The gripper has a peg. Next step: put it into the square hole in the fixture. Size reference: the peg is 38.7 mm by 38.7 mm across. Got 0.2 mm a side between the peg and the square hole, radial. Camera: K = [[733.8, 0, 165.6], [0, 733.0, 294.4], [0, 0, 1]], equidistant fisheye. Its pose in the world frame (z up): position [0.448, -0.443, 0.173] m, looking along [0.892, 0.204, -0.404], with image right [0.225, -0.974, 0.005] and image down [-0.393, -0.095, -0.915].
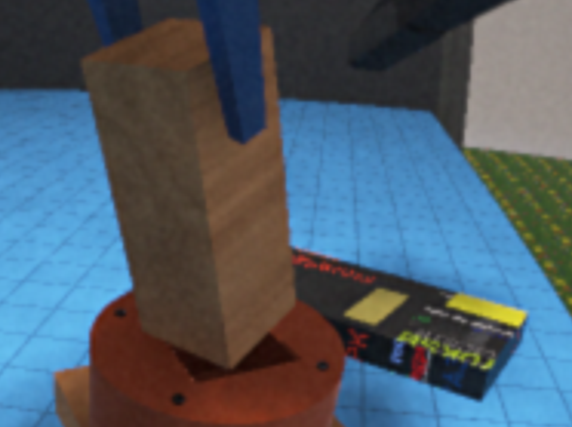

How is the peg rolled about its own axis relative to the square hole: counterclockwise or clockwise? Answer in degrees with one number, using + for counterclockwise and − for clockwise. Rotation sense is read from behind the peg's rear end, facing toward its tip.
26
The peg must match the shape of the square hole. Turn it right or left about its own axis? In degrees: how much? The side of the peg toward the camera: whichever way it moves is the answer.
left, 26 deg
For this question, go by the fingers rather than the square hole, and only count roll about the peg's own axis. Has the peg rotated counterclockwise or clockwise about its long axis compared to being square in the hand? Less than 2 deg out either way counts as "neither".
counterclockwise
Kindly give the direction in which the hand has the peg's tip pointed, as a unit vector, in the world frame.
[0.25, -0.11, -0.96]
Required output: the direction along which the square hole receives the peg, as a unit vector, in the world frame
[0.10, 0.07, -0.99]
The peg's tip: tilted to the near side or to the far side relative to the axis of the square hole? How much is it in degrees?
far side, 7 deg
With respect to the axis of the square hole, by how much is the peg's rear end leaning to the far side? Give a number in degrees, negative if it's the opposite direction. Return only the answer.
-7
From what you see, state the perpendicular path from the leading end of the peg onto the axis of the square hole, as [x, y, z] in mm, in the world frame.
[1.5, -2.3, 0.0]
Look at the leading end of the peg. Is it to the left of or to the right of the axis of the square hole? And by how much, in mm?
left, 2 mm
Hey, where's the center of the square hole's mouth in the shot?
[223, 339]
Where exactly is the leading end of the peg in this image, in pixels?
[219, 317]
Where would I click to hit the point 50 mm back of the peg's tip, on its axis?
[200, 193]
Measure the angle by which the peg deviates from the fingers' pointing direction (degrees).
12 deg
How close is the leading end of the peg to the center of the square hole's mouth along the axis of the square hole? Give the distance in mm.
10 mm
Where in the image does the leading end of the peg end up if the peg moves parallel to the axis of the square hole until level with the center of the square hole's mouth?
[216, 340]
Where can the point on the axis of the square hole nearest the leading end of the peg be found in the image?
[226, 316]
